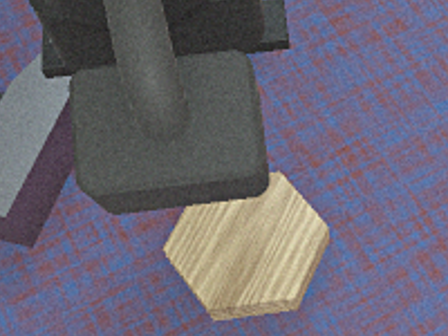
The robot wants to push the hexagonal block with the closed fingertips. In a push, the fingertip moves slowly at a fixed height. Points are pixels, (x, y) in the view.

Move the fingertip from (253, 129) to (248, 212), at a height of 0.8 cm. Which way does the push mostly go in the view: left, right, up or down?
down

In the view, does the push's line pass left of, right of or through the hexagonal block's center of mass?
Through it

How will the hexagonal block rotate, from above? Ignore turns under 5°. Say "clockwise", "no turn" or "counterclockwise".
no turn
